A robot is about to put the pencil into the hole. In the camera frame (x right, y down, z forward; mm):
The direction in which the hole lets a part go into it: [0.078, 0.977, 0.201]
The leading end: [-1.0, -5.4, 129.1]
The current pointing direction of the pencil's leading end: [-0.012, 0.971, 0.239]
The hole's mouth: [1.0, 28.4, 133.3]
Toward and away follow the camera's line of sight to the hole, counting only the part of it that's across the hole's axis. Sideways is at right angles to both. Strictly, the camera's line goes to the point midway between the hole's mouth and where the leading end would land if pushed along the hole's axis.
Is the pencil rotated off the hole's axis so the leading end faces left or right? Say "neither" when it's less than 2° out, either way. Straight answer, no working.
Left
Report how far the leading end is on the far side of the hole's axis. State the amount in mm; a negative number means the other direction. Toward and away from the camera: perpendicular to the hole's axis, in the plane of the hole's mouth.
3
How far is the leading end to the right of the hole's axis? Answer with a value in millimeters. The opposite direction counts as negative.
1
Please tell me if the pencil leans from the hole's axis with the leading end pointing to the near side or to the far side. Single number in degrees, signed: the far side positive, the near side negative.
2
